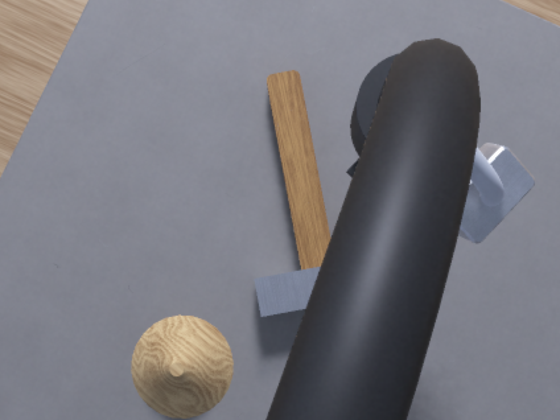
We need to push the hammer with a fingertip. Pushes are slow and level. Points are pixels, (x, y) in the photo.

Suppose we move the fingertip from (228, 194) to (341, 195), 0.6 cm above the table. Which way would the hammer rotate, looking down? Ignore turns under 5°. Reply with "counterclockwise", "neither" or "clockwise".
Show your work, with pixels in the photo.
In the photo, it goes mostly right.
The center of mass is at (315, 277).
The push's line passes above the center of mass.
Pushing right, above the center of mass, turns it clockwise.
Answer: clockwise
